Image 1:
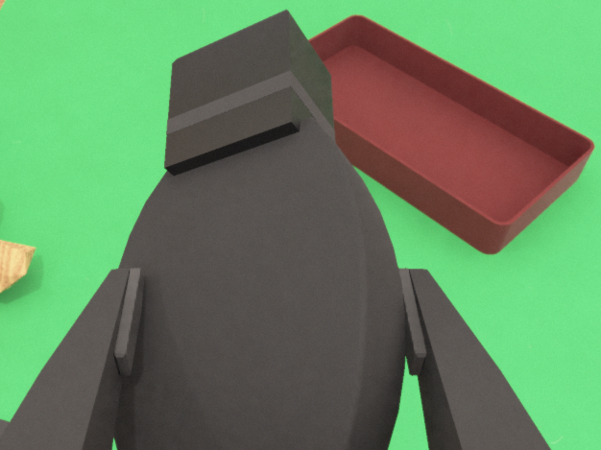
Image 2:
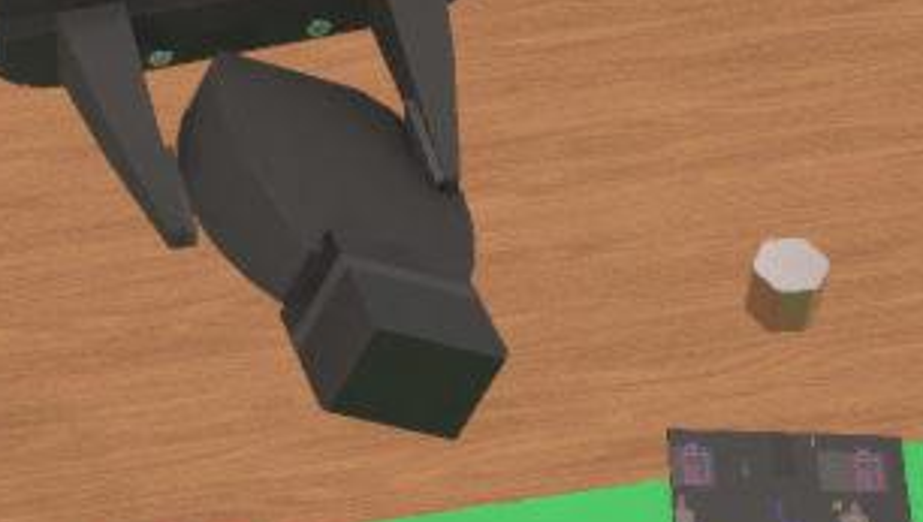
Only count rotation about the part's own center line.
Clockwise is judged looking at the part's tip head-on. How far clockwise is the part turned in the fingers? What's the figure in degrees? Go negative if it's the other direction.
30
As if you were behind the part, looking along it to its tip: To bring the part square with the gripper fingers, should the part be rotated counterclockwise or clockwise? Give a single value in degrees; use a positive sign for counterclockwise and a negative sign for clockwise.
-30
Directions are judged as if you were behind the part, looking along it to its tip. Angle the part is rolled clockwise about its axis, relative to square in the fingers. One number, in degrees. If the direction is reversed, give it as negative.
-30
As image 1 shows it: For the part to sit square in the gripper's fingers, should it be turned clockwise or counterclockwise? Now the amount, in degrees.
30° clockwise
